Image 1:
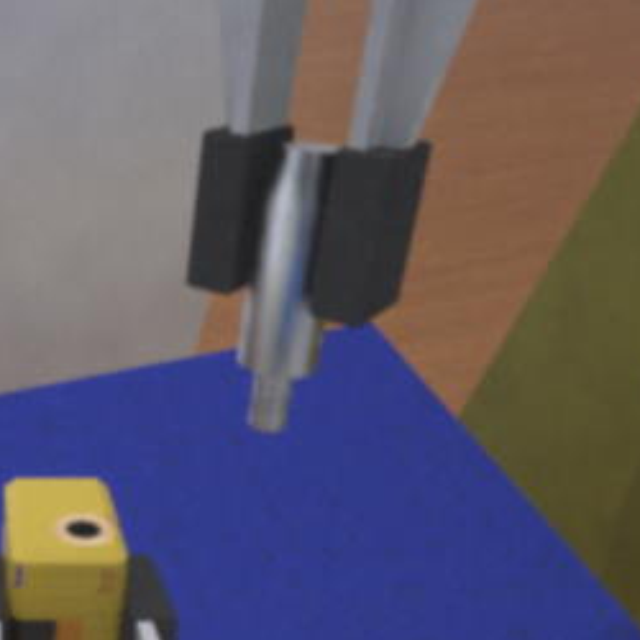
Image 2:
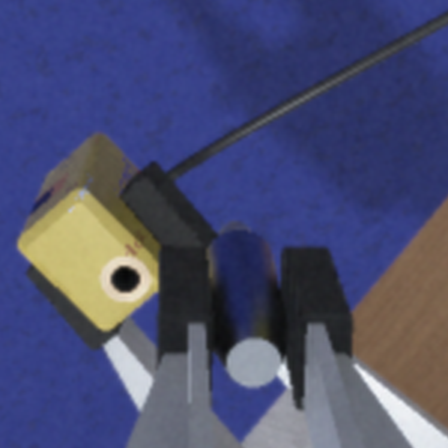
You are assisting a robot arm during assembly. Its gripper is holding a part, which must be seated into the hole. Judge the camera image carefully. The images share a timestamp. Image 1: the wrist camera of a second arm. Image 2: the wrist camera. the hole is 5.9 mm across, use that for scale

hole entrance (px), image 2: [125, 279]
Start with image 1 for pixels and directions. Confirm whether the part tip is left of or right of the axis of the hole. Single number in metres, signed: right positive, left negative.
0.027
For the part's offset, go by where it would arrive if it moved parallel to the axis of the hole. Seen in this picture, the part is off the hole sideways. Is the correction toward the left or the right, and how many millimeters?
Toward the left, 27 mm
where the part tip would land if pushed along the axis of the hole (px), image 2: [232, 196]
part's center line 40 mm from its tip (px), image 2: [252, 353]
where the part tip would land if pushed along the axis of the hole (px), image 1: [251, 531]
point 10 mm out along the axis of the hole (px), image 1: [86, 474]
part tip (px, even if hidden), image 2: [234, 233]
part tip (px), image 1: [265, 428]
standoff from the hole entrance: 0.018 m
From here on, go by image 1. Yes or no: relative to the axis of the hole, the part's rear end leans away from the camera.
no
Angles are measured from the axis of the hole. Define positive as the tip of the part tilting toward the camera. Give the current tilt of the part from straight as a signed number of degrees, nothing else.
-2
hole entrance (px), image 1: [83, 529]
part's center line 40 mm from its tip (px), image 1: [308, 165]
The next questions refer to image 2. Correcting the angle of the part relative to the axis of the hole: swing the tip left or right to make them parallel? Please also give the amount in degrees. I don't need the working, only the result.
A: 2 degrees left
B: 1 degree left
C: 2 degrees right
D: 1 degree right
C
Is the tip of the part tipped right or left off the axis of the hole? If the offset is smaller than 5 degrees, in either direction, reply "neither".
neither
